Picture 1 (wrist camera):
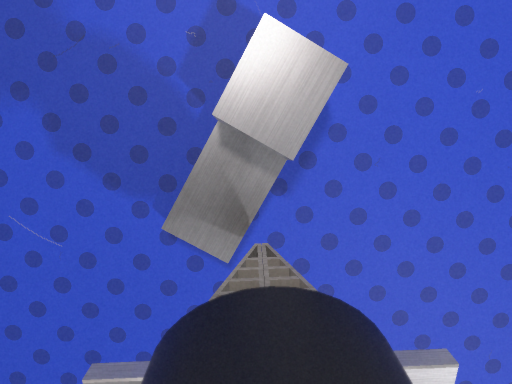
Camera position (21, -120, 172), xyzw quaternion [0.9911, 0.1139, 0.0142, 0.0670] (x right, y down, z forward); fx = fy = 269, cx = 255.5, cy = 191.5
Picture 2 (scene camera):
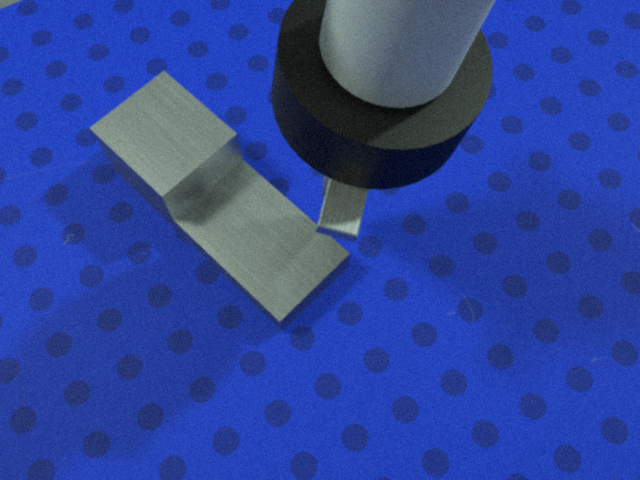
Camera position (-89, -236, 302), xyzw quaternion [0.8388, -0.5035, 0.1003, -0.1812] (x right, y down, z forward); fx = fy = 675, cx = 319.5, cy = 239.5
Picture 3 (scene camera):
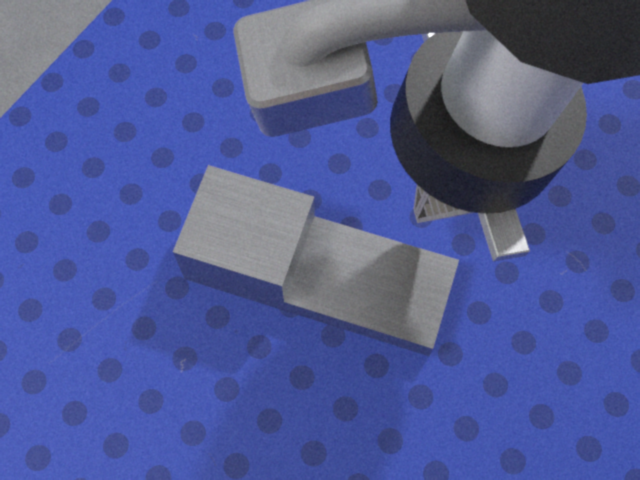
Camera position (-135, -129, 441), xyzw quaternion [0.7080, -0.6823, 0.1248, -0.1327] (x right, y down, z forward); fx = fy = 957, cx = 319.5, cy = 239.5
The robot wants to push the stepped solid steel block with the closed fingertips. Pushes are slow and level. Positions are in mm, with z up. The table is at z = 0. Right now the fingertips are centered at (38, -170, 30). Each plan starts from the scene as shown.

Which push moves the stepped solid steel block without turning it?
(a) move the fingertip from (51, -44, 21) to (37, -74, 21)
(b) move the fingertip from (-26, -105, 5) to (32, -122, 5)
(a)

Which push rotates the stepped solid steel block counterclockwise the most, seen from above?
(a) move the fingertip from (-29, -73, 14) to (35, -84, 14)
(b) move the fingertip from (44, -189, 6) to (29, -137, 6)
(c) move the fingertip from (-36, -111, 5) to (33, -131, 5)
(c)

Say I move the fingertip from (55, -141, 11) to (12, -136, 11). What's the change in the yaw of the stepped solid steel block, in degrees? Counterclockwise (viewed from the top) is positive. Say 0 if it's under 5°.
-26
